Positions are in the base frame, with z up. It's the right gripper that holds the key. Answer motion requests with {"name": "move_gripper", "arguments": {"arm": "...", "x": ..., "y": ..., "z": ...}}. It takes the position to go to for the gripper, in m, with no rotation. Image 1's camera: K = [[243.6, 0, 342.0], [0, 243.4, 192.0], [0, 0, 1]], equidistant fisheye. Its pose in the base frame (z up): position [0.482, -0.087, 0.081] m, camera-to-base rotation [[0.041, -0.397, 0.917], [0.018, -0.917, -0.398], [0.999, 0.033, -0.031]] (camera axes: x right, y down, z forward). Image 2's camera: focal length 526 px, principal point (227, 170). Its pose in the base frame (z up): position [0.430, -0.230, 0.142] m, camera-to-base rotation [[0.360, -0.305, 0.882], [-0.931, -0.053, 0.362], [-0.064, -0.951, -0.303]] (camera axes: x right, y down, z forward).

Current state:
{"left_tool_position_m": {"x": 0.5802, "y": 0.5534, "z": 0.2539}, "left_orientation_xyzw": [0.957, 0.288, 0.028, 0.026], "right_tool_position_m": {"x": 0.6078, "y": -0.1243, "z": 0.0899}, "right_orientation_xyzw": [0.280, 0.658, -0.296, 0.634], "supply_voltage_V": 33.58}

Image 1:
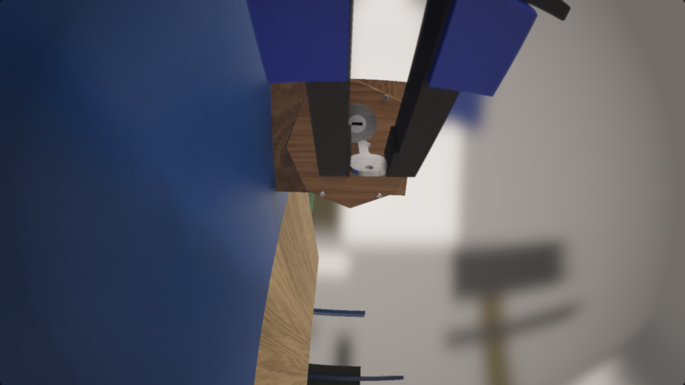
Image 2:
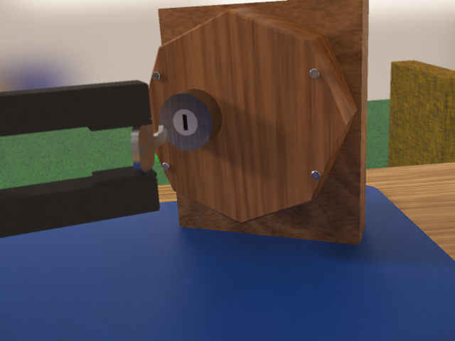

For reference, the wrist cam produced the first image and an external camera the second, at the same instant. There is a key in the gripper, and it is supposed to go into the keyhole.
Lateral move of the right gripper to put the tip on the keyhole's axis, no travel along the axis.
{"name": "move_gripper", "arguments": {"arm": "right", "x": 0.6078, "y": -0.1174, "z": 0.0860}}
